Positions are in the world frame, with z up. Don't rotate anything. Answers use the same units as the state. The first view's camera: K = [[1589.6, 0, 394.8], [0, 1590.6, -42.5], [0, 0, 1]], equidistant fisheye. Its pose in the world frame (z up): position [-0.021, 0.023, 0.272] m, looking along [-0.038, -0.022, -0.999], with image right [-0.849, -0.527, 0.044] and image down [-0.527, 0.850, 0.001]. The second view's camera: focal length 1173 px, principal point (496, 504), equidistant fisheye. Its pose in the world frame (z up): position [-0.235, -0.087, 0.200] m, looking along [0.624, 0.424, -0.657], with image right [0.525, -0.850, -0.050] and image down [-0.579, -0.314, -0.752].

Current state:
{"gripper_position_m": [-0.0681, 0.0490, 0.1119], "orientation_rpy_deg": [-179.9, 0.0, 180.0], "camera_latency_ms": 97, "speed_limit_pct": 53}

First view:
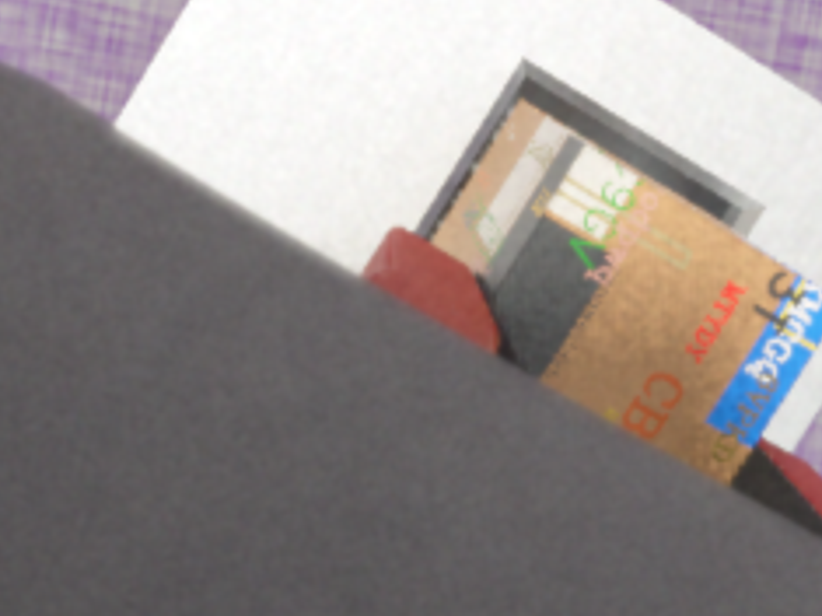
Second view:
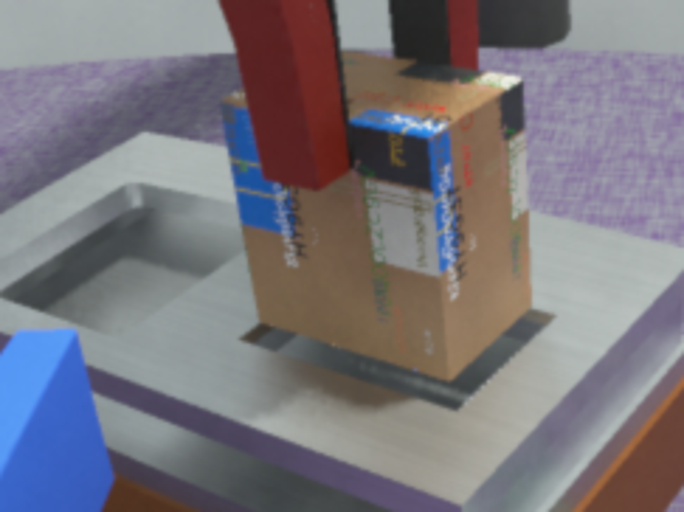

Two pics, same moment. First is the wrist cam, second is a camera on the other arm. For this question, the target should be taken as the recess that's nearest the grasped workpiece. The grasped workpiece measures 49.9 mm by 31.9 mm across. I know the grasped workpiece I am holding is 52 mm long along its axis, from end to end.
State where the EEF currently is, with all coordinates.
[-0.0681, 0.0490, 0.1119]

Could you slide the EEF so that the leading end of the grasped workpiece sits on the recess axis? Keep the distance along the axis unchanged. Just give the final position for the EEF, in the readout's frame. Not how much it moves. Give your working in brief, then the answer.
Now at [-0.0681, 0.0490, 0.1119]
Move by [-0.0013, -0.0012, 0.0000]
x: -0.0681 - 0.0013 = -0.0694
y: 0.0490 - 0.0012 = 0.0478
z: 0.1119 + 0.0000 = 0.1119
=> [-0.0694, 0.0478, 0.1119]
